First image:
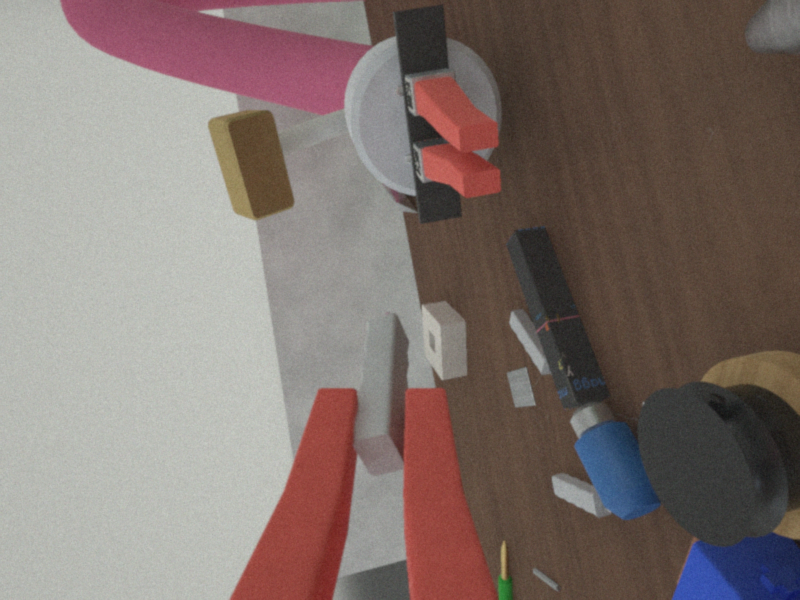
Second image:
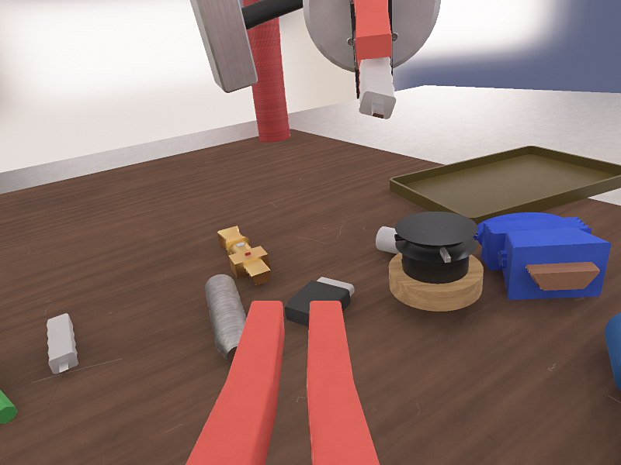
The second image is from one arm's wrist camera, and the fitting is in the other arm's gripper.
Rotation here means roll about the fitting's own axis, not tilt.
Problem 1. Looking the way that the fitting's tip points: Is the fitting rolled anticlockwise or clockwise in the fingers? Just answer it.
Anticlockwise
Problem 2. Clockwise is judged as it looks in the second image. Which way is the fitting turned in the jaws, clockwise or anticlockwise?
Clockwise
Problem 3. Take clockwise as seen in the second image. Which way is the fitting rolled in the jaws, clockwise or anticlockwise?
Clockwise
